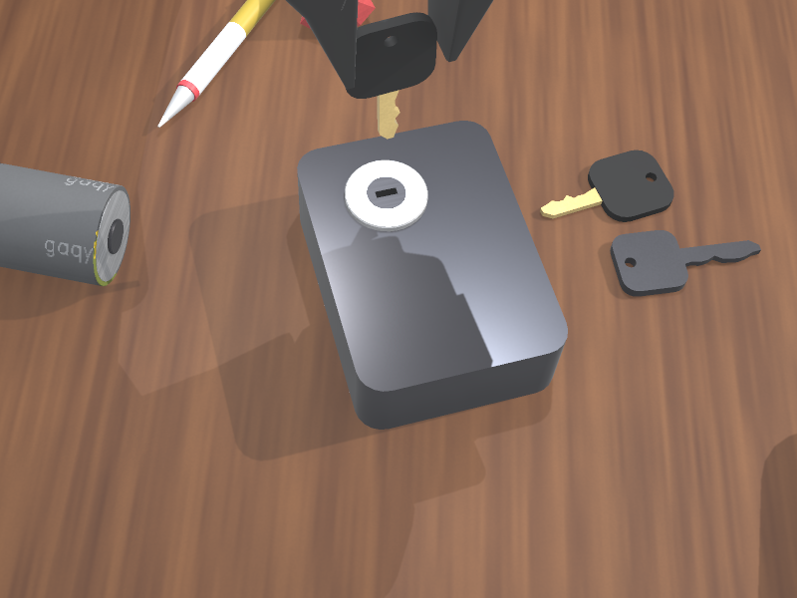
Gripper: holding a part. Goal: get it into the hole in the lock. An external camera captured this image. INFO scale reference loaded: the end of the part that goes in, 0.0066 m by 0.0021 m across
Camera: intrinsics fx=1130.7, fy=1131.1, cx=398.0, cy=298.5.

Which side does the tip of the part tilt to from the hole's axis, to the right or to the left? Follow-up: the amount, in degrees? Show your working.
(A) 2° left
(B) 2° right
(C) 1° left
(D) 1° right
Tip at (389, 135)
30 mm back along its center line: (389, 68)
If it were straight, that would be at (393, 66)
The difference has a component of 3.9 px to the left
At about 3.65 px/mm, that's 3.9 / 3.65 = 1.1 mm
Its back end leans asin(1.1 / 30) = 2° that way, so its tip points to the right
=> B

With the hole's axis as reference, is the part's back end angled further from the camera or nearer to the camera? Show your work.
If it were straight, the part would be seen about 39° from end-on
It's seen about 37° from end-on
Its back end leans 39 - 37 = 2° nearer to the camera, so its tip points further from the camera
=> Nearer

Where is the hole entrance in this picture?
(386, 192)

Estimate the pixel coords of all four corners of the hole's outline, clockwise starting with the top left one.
(374, 191), (395, 187), (397, 193), (376, 198)

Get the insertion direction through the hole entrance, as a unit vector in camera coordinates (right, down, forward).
[-0.04, 0.51, 0.86]

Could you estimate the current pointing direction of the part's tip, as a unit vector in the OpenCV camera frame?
[-0.01, 0.48, 0.88]

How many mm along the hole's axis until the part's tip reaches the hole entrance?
29.1 mm

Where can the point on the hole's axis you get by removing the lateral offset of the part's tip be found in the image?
(389, 135)

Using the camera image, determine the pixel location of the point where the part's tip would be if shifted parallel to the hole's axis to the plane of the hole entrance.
(385, 192)

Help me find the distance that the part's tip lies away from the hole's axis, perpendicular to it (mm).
0.1 mm

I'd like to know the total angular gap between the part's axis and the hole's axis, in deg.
3°
